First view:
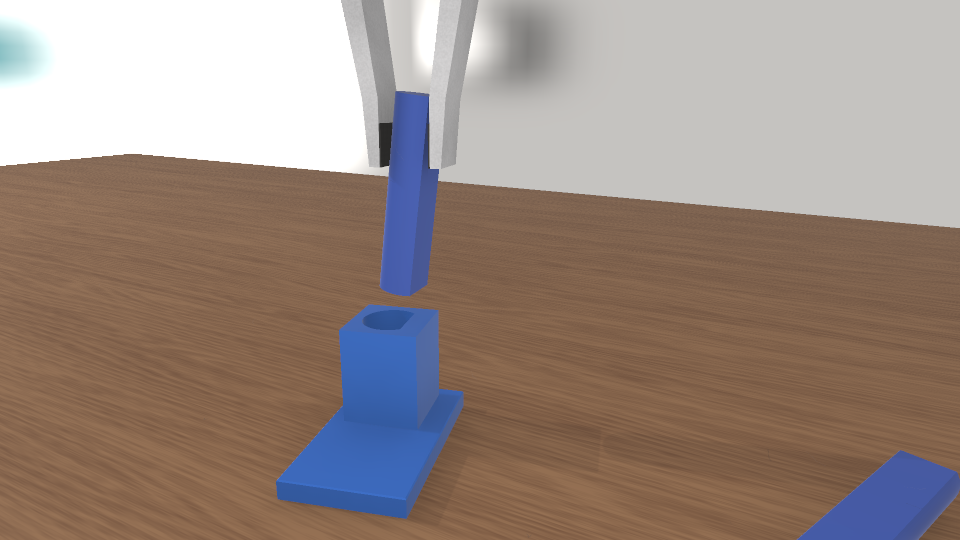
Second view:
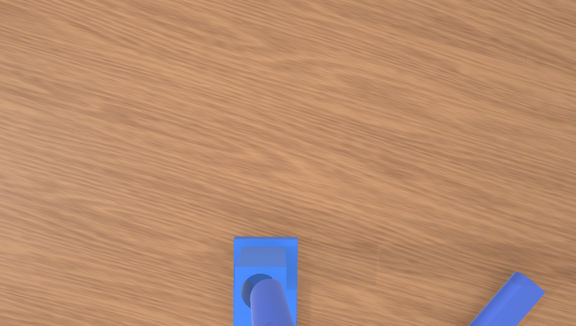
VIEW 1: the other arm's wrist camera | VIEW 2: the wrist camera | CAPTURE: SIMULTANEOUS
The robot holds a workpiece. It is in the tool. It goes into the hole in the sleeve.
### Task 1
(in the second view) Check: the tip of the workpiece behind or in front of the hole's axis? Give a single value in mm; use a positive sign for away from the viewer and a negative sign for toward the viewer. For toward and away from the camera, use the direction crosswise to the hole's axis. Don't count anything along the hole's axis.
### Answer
-4.3
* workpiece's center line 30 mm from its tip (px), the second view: (274, 324)
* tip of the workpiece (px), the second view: (268, 296)
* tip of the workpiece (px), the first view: (405, 287)
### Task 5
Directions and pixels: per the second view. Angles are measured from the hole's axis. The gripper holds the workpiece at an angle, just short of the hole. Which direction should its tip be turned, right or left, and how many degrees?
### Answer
Right, 7 degrees
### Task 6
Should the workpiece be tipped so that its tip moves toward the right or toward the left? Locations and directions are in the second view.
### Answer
Its tip should move toward the right.
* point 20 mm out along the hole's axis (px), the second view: (258, 308)
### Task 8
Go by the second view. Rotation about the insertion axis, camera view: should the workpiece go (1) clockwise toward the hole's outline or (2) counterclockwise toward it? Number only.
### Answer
2
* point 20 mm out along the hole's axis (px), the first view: (389, 275)
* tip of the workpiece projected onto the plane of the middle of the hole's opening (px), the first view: (406, 317)
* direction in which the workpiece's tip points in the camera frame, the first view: [-0.12, 0.95, 0.30]
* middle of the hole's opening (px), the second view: (260, 292)
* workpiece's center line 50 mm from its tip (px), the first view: (416, 171)
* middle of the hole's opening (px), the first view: (390, 319)
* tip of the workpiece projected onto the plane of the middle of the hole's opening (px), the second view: (269, 286)
